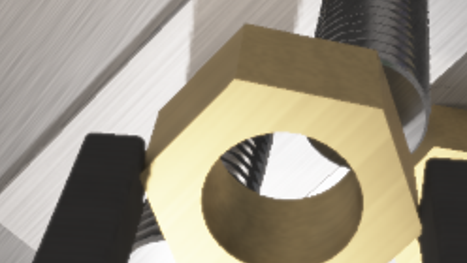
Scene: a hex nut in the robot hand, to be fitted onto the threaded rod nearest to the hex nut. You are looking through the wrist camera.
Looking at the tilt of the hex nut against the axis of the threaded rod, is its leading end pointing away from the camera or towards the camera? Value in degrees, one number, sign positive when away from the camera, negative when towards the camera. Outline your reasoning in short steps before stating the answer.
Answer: If it were straight, the hex nut would be seen about 31° from end-on
It's seen about 30° from end-on
Its back end leans 31 - 30 = 1° towards the camera, so its leading end points away from the camera
Answer: +1

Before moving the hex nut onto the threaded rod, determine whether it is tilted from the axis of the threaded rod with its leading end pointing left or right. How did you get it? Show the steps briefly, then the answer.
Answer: Leading end at (287, 136)
20 mm back along its center line: (282, 202)
If it were straight, that would be at (271, 202)
The difference has a component of 10.3 px right
At about 6.54 px/mm, that's 10.3 / 6.54 = 1.6 mm
Its back end leans asin(1.6 / 20) = 5° that way, so its leading end points left
Answer: Left

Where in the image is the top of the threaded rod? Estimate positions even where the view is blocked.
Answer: (363, 116)

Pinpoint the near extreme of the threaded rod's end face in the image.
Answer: (373, 62)

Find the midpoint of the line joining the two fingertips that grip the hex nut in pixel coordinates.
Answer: (283, 184)

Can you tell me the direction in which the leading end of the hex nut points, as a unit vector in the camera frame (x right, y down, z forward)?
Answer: [0.02, -0.32, 0.95]

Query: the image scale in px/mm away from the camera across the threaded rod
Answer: 5.0

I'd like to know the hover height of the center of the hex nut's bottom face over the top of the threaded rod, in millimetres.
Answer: 8.7 mm

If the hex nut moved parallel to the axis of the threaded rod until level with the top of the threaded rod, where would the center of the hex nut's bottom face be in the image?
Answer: (292, 111)

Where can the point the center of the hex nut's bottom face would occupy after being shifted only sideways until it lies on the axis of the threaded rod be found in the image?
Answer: (360, 141)
